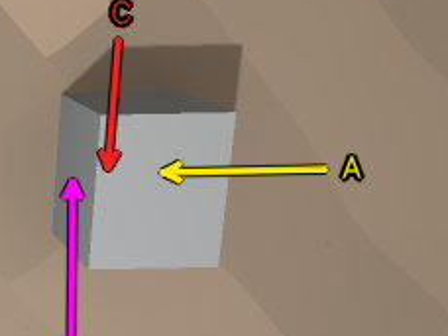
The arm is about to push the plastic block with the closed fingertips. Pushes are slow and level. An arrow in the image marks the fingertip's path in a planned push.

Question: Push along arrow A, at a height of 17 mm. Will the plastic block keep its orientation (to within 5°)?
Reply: Yes.

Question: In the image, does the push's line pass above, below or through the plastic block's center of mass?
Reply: Through it

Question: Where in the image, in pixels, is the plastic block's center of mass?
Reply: (136, 177)

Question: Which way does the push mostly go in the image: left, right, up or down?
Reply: left

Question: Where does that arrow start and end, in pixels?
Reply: From (325, 169) to (163, 172)
